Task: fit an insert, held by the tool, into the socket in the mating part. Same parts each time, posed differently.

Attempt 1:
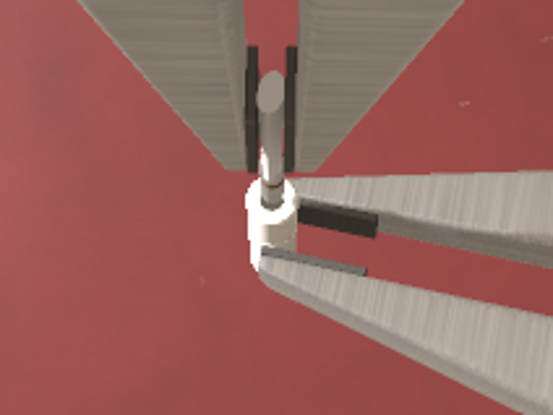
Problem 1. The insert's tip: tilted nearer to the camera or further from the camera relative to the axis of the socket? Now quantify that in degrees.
0 deg
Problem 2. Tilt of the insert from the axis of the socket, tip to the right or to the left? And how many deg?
0 deg

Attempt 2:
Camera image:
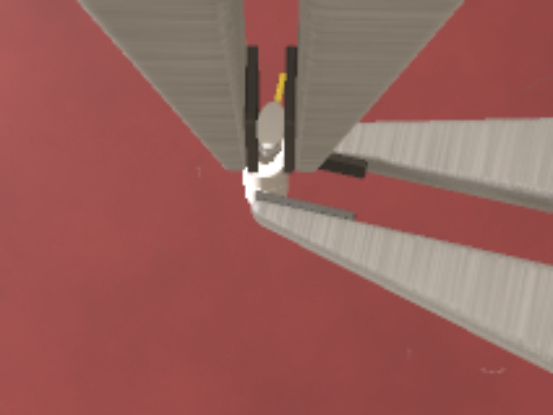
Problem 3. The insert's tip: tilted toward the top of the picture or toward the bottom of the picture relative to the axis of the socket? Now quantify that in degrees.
9 deg up
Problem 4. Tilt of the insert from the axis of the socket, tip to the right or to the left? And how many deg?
0 deg

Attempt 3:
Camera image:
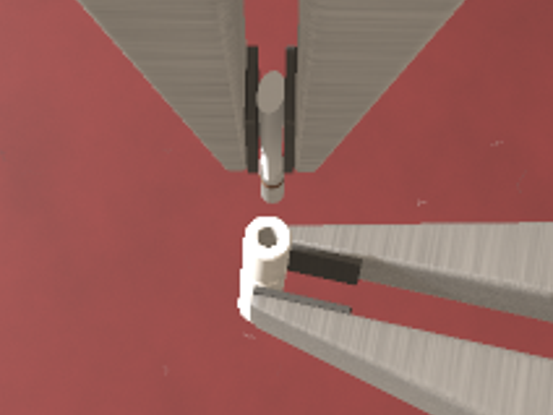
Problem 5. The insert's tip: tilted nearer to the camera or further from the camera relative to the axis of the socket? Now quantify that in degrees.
7 deg further
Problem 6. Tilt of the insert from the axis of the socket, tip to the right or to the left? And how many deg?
3 deg right

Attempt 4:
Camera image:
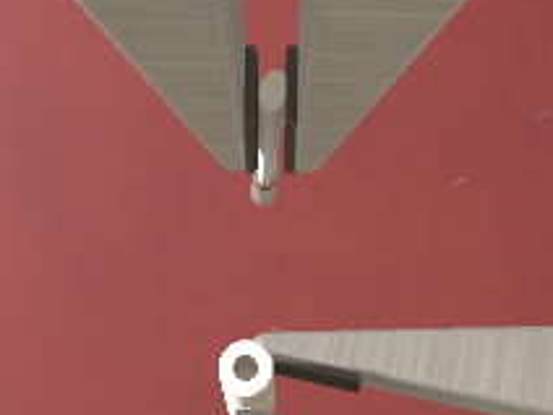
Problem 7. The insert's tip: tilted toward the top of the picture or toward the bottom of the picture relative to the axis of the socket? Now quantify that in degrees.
0 deg
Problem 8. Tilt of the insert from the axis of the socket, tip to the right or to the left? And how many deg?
2 deg left

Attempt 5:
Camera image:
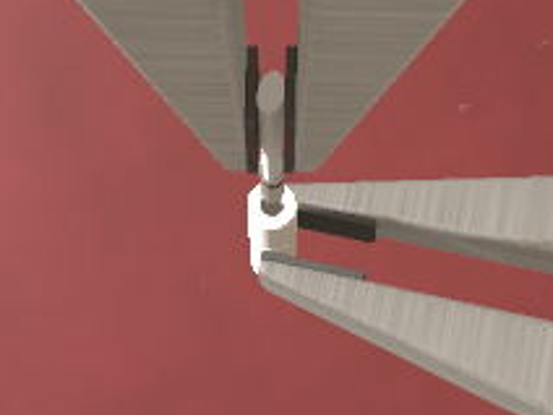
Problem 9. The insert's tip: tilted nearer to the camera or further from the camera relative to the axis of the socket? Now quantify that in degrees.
0 deg
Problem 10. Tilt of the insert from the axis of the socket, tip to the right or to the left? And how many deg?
0 deg

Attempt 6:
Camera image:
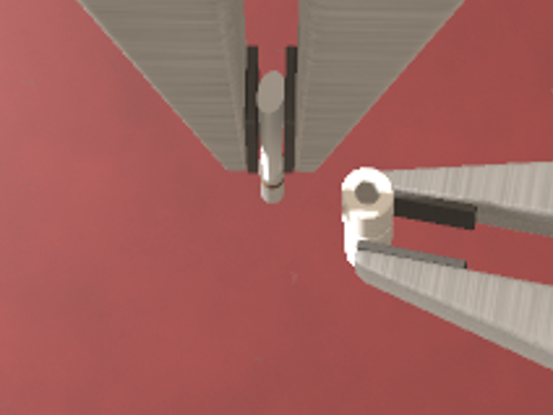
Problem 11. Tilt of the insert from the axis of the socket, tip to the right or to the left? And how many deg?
5 deg left

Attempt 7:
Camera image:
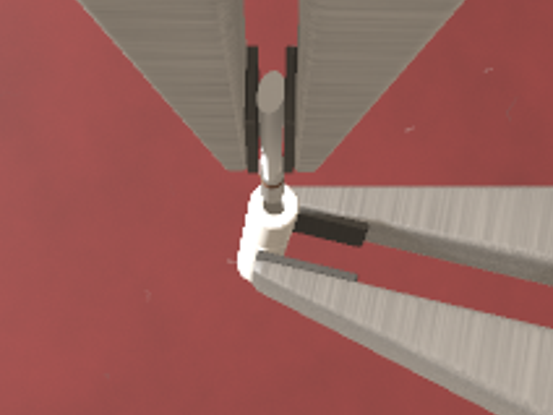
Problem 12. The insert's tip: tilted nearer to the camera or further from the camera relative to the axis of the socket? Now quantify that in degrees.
3 deg further
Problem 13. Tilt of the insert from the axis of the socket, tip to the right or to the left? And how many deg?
5 deg right

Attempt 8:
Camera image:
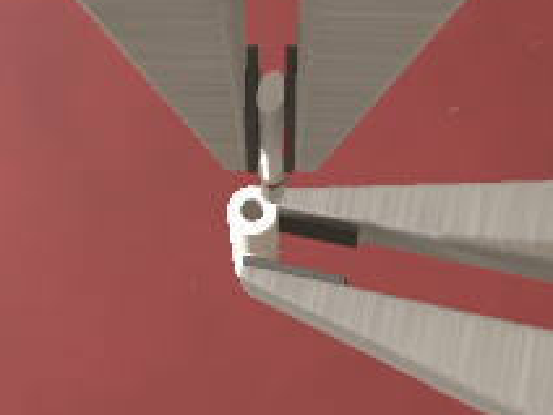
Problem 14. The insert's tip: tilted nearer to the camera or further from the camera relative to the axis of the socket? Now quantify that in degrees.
0 deg
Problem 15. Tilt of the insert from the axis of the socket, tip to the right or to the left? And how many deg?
0 deg
